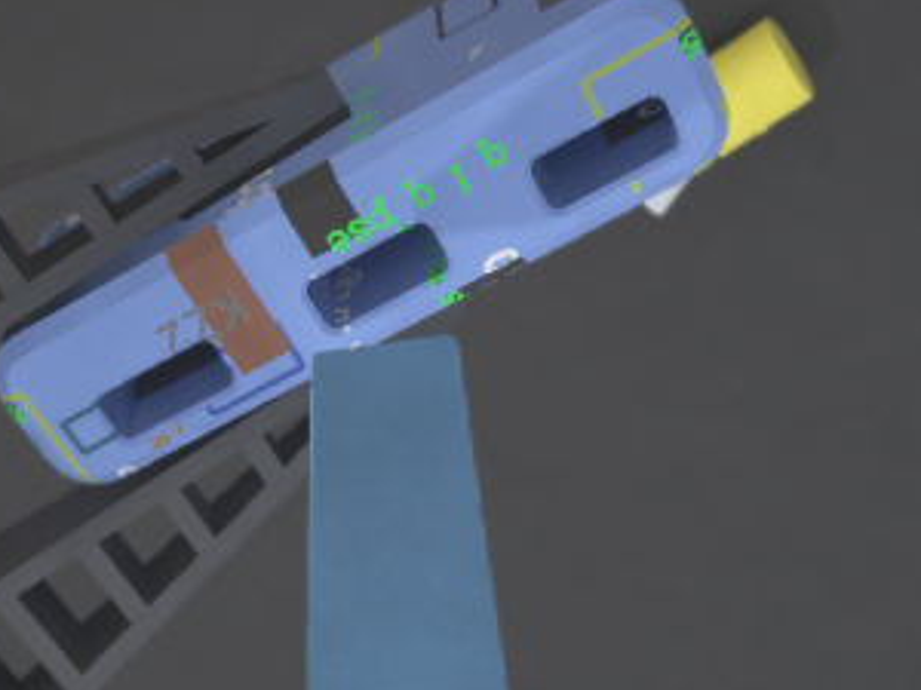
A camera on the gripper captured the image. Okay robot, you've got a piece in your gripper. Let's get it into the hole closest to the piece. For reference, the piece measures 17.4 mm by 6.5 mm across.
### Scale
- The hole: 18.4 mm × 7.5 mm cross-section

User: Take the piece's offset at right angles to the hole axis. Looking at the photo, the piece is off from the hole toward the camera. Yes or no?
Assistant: No
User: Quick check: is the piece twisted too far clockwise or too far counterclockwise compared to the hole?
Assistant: clockwise
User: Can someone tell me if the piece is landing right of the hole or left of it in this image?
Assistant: It's landing right of it.
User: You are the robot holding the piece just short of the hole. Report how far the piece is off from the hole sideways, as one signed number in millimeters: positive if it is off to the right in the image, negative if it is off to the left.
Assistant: +1.0 mm
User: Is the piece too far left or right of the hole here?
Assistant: right
